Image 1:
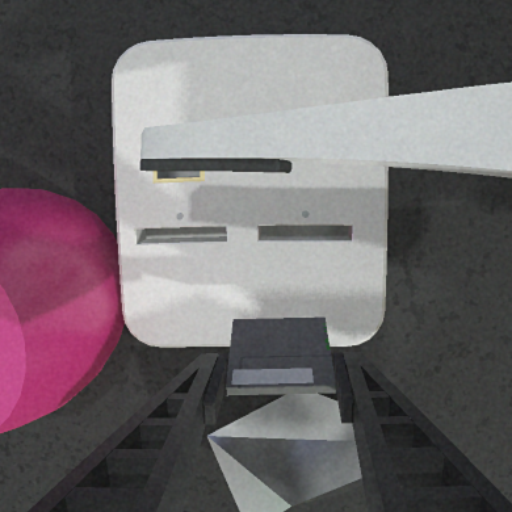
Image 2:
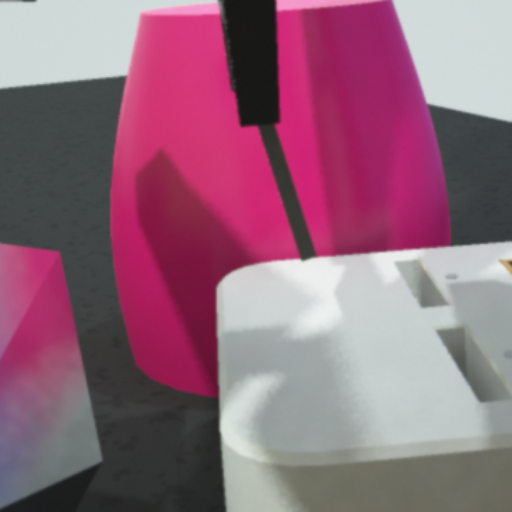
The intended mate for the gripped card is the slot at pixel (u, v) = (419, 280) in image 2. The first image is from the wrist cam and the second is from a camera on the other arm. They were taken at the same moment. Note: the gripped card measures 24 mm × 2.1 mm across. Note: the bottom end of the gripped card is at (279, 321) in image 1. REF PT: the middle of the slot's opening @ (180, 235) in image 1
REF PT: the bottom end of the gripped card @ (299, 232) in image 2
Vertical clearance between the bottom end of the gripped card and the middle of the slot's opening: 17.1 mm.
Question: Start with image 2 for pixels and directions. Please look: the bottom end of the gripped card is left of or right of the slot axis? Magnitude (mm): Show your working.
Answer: Leading end at (299, 232), slot at (419, 280)
Gap along the axis ≈ 17.1 mm
Pushed straight in, it lands at (307, 353)
Its miss has a component of 115.1 px left
Scale that way ≈ 6.63 px/mm
Offset = 115.1 / 6.63 = 17.4 mm
So: Left, 17.4 mm
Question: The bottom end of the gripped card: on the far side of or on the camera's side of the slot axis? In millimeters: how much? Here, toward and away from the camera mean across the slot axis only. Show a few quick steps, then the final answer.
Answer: Leading end at (299, 232), slot at (419, 280)
Gap along the axis ≈ 17.1 mm
Pushed straight in, it lands at (307, 353)
Its miss has a component of 68.0 px towards the camera
Scale that way ≈ 2.23 px/mm
Offset = 68.0 / 2.23 = 30.5 mm
So: Camera's side, 30.5 mm
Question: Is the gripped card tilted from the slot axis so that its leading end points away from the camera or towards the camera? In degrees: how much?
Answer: Away, 4°
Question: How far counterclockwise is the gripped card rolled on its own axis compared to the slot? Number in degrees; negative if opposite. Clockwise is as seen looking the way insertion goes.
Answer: 1
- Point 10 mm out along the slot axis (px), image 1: (174, 239)
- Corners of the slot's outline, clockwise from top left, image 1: (135, 229), (226, 226), (226, 241), (136, 244)
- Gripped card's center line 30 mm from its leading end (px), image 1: (280, 385)
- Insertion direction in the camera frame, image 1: [0.03, -0.33, 0.94]
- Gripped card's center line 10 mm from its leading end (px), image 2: (277, 164)
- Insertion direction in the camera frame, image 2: [0.06, 0.99, 0.16]
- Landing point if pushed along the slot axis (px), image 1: (280, 306)
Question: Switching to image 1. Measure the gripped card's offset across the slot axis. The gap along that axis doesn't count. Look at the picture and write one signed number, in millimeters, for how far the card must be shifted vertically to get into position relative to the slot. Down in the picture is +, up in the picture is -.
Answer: -20.8 mm
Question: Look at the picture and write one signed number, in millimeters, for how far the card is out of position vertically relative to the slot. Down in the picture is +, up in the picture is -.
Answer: +20.8 mm
